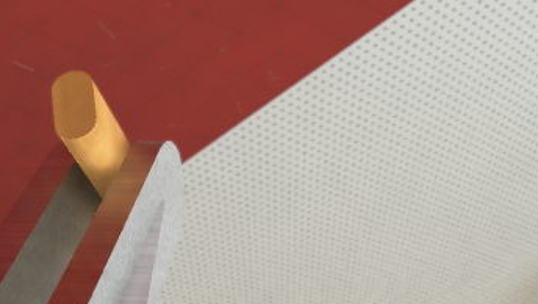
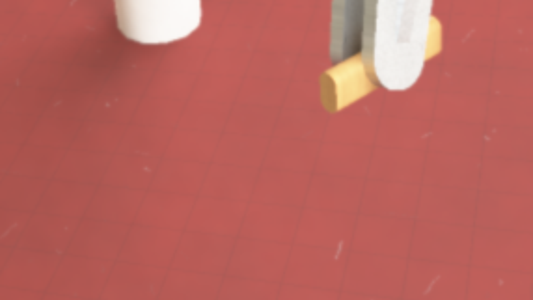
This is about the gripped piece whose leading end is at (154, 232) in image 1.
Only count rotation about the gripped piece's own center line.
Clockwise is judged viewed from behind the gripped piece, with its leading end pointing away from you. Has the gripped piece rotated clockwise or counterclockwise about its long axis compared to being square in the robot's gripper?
Counterclockwise
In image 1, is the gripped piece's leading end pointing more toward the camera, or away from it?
Away
